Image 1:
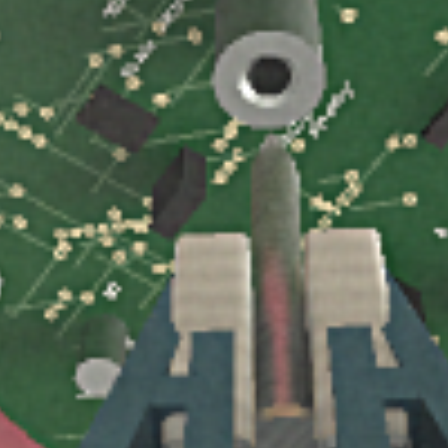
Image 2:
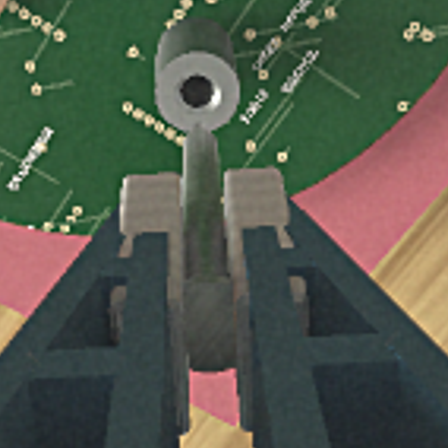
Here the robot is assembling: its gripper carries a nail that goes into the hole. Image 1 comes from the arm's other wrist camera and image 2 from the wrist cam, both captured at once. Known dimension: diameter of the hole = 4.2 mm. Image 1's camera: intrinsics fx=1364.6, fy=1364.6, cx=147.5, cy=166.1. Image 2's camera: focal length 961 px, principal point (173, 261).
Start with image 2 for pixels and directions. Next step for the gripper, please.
It's lined up and straight, so push it straight in.
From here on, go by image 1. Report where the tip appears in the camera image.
(271, 135)
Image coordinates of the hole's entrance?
(269, 80)
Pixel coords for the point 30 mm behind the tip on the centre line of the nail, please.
(281, 358)
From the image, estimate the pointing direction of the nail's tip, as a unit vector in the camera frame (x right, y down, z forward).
[0.05, -0.52, 0.85]
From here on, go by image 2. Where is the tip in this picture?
(198, 125)
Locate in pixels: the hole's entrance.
(197, 93)
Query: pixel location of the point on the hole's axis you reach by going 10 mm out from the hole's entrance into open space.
(199, 125)
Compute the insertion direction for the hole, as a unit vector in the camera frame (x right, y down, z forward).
[0.00, -0.50, 0.86]
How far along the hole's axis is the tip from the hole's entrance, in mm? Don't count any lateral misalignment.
10.0 mm
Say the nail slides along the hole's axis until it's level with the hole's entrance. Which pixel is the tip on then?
(197, 93)
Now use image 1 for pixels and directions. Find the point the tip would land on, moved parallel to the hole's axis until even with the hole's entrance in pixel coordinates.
(269, 80)
